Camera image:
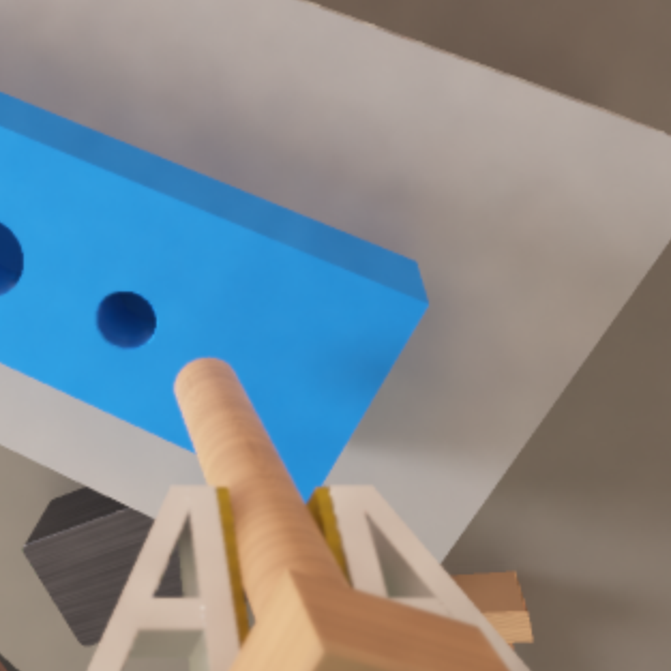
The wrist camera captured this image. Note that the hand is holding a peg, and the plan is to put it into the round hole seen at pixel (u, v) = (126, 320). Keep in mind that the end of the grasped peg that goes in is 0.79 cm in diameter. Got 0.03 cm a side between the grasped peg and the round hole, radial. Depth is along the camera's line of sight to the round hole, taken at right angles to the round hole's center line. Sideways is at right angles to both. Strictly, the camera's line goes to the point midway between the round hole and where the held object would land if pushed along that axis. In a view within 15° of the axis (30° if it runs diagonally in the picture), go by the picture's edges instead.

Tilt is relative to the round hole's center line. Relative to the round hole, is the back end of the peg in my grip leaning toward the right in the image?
Yes
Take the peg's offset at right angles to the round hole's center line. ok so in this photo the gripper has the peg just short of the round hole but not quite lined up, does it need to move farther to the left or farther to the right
farther to the left
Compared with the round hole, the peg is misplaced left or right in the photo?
Right
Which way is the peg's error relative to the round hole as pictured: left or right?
Right
